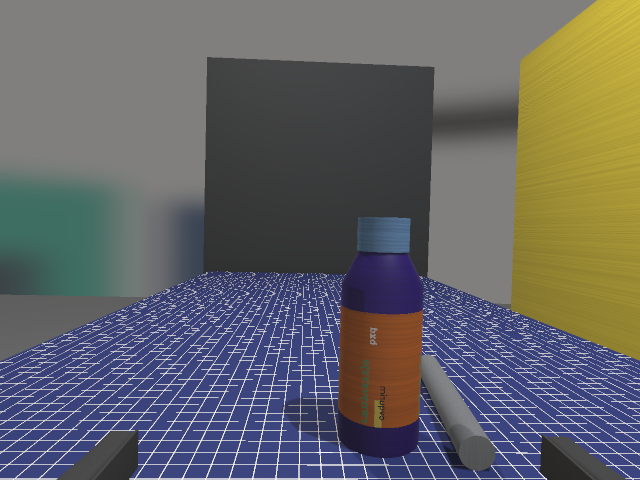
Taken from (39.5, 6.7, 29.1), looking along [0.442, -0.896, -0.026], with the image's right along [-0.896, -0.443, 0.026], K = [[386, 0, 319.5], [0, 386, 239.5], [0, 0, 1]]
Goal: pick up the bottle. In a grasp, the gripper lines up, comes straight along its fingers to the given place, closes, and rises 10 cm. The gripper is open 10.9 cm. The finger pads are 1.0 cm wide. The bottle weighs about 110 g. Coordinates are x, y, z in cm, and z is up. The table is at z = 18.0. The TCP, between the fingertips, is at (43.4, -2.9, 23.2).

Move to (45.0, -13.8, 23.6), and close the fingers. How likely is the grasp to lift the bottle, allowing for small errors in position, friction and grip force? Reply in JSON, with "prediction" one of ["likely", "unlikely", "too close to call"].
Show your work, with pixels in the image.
Open fingertips: (293, 331) and (493, 334)
Their height above the table: 5.6 cm
Way in: clear.
The fingers overlap it by 2.1 cm from their tips.
Width at the pads: 4.3 cm
Once gripped, the pads press on it about 5° from head-on.
Weight: about 110 g
Center of mass: (380, 340)
The pads can hold that.
Answer: {"prediction": "likely"}
